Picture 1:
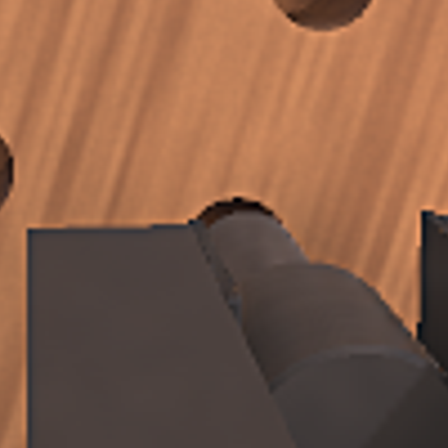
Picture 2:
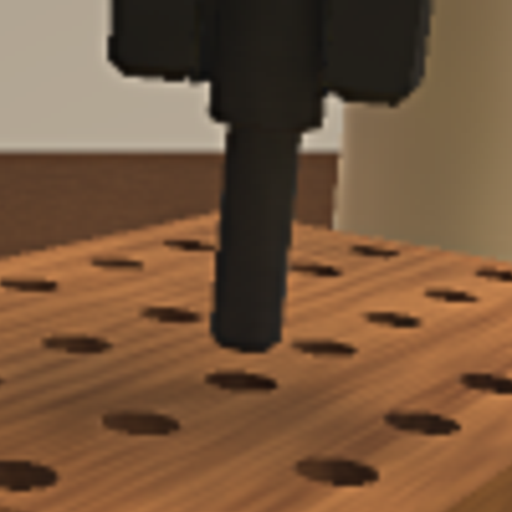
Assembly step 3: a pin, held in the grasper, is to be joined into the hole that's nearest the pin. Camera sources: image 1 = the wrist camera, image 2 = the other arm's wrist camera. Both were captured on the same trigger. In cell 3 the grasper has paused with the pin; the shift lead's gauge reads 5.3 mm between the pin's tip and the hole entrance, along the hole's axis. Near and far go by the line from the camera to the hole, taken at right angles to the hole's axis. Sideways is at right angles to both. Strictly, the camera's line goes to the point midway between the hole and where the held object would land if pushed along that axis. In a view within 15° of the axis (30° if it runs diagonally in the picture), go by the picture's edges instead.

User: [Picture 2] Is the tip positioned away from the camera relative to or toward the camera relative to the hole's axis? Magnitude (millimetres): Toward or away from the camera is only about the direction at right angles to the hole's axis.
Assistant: away, 0.2 mm
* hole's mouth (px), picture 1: (235, 251)
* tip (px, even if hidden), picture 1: (243, 262)
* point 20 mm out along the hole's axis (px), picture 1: (265, 303)
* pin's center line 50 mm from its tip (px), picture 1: (342, 441)
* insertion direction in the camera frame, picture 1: [-0.02, -0.15, 0.99]
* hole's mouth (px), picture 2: (240, 381)
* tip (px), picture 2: (244, 346)
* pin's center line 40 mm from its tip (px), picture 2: (270, 66)
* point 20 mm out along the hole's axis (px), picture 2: (253, 247)
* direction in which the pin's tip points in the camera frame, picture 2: [-0.09, 0.94, 0.33]
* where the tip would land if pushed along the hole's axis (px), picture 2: (241, 381)
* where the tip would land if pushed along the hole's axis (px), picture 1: (236, 249)
